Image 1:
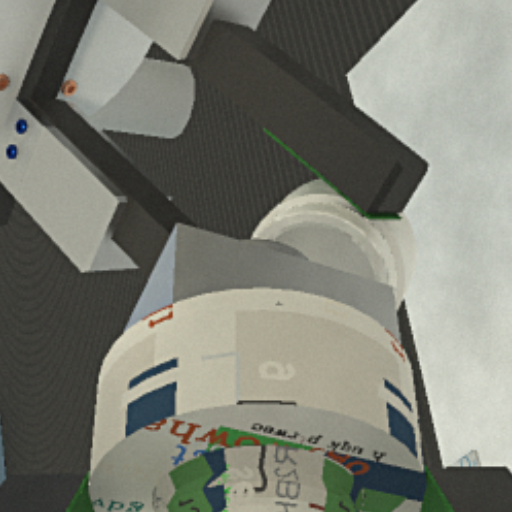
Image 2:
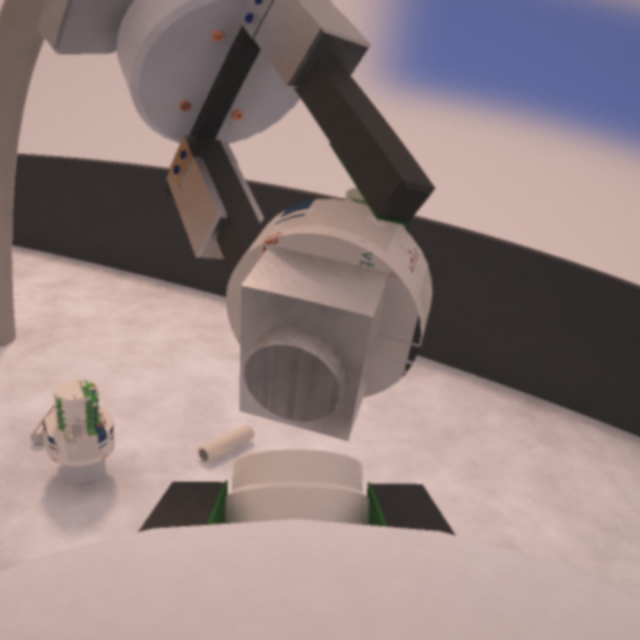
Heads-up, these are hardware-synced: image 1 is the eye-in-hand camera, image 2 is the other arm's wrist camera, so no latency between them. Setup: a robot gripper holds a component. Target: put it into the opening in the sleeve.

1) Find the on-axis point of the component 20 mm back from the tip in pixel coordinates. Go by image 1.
(255, 368)
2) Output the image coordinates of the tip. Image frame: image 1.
(254, 283)
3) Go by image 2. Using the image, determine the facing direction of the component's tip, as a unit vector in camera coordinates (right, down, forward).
[-0.30, 0.73, -0.61]
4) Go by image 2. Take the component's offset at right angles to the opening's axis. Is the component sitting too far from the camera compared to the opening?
No
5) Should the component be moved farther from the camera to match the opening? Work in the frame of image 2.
Yes
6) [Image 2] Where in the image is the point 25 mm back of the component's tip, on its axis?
(319, 324)
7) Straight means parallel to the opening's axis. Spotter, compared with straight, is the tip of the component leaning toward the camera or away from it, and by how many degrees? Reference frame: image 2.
Toward the camera, 28°
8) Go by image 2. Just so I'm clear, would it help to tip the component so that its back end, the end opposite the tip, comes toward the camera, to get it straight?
Yes
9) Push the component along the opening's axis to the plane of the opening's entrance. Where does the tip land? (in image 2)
(290, 456)
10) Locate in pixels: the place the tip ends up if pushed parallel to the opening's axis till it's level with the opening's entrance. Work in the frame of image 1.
(279, 256)
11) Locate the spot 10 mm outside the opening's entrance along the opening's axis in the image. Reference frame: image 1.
(301, 303)
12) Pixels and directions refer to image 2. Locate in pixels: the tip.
(291, 384)
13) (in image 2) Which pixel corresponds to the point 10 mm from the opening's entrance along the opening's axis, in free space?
(298, 425)
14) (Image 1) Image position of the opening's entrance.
(314, 286)
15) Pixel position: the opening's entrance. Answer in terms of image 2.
(297, 465)
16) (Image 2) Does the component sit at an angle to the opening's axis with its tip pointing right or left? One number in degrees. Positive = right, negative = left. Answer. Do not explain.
-17
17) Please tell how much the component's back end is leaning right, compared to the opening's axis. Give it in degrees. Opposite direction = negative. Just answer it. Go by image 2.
+17
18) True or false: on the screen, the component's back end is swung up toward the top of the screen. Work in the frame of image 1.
False
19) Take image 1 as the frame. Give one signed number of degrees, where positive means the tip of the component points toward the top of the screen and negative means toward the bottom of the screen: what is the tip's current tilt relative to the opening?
28
